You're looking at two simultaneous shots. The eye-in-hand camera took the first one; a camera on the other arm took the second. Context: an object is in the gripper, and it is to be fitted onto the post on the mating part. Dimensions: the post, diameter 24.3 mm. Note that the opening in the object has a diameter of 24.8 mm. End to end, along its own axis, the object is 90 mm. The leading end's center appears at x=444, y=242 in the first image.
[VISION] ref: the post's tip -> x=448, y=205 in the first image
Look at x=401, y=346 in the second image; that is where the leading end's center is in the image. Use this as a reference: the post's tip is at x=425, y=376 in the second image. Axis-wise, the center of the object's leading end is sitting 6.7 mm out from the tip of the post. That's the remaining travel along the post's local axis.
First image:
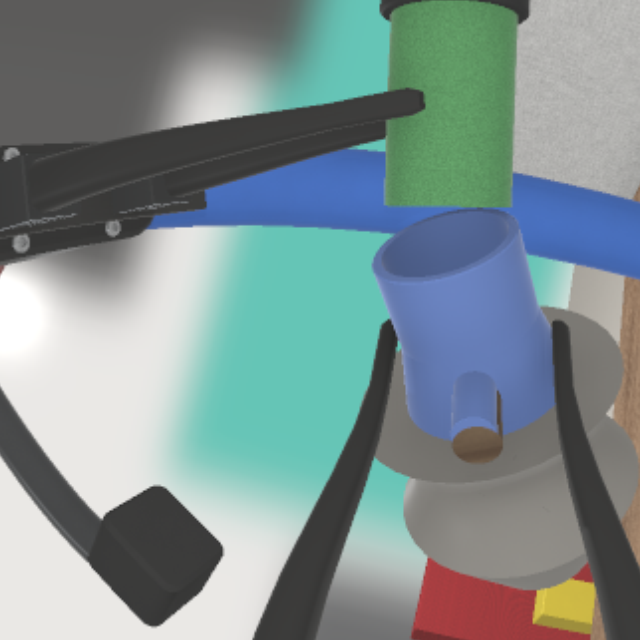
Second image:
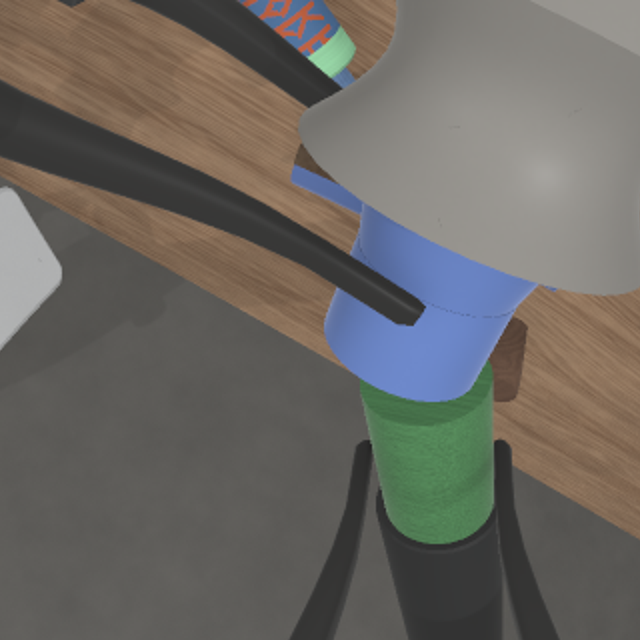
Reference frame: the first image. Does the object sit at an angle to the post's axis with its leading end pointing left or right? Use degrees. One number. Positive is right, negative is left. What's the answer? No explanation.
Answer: -16
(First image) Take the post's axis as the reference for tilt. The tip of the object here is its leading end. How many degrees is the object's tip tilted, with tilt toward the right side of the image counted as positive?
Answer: -16°
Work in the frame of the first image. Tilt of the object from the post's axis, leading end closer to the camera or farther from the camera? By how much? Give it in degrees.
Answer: 22° closer
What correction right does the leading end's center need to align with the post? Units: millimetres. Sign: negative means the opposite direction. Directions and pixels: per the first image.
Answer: 0.6
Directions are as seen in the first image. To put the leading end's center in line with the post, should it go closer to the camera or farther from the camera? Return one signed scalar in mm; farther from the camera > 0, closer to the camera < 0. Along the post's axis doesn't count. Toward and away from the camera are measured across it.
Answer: 3.9
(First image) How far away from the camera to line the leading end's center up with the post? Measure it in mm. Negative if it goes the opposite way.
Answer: 3.9
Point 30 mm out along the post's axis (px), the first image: x=446, y=359
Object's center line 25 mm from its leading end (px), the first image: x=477, y=348
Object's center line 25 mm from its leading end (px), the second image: x=458, y=227
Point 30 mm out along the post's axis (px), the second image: x=411, y=237
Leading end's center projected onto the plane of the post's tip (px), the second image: x=405, y=374
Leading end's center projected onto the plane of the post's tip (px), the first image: x=444, y=206
